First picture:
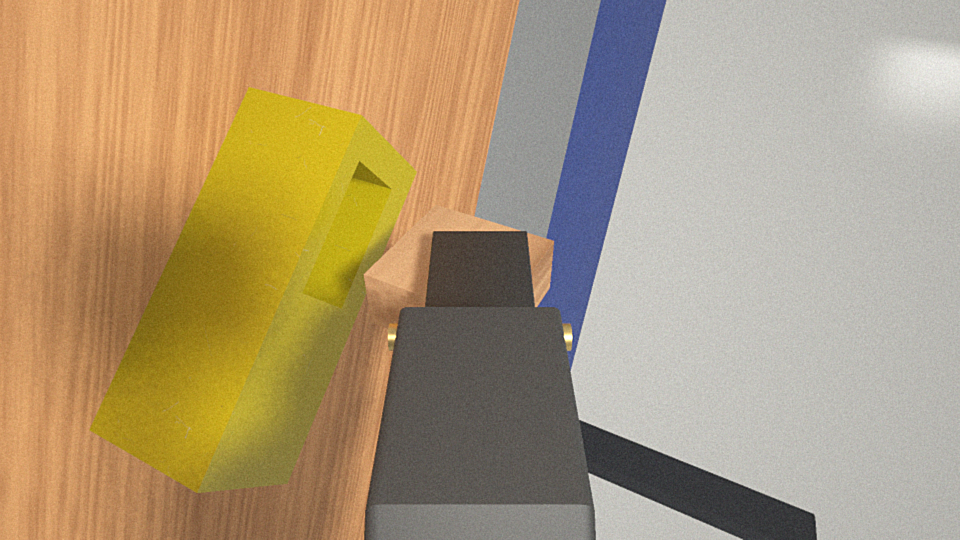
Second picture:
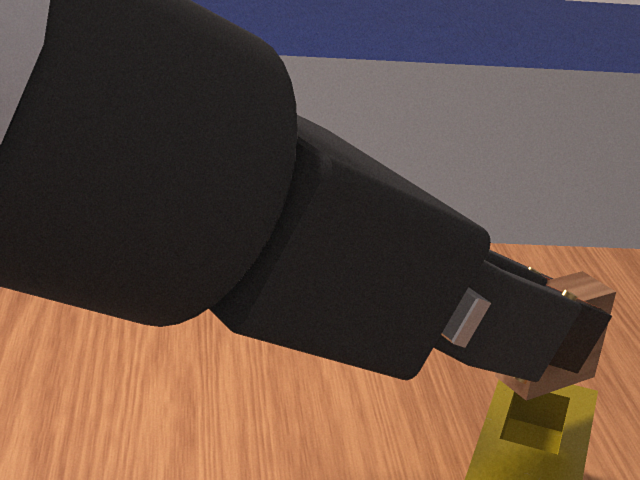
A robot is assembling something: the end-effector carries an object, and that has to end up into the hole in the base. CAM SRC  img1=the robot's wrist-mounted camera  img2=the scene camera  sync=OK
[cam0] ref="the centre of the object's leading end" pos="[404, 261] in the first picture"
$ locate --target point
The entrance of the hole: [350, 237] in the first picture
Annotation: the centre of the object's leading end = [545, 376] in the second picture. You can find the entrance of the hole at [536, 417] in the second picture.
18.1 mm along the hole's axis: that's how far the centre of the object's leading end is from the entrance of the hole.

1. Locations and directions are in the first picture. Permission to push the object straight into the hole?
No. Twist the object 38° anticlockwise, as seen from its tail end. Then push it straight in.
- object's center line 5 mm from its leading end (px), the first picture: [420, 266]
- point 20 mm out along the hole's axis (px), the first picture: [412, 258]
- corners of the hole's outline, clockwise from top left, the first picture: [359, 160], [391, 189], [341, 308], [302, 293]
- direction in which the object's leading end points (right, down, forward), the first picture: [-0.88, -0.30, 0.36]
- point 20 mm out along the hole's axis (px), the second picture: [546, 370]
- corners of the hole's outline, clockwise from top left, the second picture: [516, 384], [570, 397], [557, 454], [499, 438]
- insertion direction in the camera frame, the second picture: [-0.10, 0.89, 0.44]
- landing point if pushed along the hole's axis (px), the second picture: [535, 419]
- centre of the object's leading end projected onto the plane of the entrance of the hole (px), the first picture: [348, 242]
